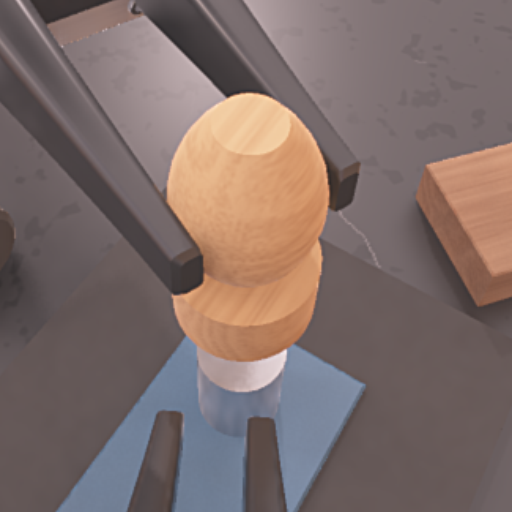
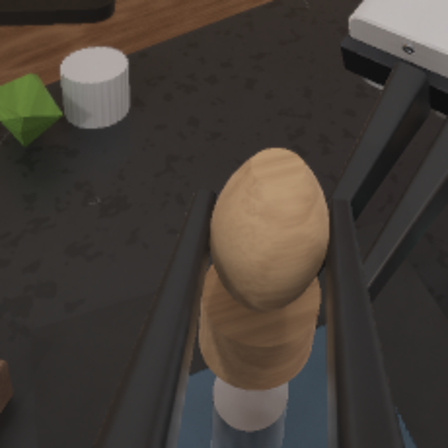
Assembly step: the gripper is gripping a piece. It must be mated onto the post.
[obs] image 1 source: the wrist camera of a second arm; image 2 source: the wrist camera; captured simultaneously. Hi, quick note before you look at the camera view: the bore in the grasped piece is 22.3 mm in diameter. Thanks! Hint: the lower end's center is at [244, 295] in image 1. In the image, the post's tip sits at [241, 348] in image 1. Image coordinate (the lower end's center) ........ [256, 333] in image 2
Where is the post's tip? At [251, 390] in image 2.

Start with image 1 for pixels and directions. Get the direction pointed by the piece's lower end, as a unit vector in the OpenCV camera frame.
[-0.04, 0.62, 0.78]

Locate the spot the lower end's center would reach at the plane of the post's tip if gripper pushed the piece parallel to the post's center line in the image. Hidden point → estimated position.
[241, 348]

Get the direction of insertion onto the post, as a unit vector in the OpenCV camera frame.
[-0.05, 0.65, 0.76]

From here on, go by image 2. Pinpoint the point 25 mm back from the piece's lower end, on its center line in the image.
[265, 267]

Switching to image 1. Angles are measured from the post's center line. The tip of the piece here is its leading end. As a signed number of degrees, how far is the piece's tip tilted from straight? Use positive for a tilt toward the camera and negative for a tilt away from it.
-2°

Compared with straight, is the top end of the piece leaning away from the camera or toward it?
Toward

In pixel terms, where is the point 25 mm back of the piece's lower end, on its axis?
[246, 232]

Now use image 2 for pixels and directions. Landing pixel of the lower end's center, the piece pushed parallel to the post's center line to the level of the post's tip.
[251, 390]

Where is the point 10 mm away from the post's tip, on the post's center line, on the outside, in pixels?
[253, 368]

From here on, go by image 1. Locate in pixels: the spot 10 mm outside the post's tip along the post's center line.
[242, 328]
